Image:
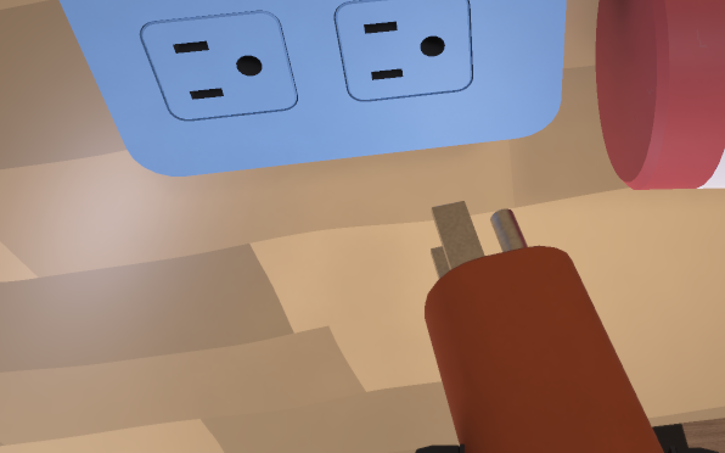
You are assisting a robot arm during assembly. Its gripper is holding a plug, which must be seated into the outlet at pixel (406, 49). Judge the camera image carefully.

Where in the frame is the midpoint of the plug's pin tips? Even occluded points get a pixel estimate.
(472, 221)
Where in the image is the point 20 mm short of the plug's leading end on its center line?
(505, 311)
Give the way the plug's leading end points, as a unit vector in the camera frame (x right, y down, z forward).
[-0.27, -0.65, 0.71]
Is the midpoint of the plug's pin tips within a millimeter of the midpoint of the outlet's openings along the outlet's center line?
No
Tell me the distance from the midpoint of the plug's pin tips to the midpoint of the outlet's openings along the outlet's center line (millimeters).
40.5
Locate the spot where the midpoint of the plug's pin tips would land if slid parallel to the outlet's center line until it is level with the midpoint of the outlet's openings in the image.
(449, 94)
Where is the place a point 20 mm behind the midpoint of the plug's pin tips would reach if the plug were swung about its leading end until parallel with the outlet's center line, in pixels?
(487, 308)
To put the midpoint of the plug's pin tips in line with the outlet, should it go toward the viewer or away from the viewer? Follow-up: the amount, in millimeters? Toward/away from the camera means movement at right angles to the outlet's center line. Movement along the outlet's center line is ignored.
14.4 mm toward
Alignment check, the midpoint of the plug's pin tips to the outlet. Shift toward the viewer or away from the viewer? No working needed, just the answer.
Toward
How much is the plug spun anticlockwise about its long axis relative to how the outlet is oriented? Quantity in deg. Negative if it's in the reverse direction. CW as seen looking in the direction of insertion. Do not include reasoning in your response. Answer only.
-3.9
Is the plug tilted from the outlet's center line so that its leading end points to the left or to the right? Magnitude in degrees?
8.9° left
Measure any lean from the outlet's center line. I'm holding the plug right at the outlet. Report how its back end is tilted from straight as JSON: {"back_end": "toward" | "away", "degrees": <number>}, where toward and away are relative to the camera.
{"back_end": "away", "degrees": 5.7}
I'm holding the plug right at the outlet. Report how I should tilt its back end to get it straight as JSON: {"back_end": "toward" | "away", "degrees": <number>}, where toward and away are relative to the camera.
{"back_end": "toward", "degrees": 5.7}
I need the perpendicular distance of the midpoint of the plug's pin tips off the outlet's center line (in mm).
16.7
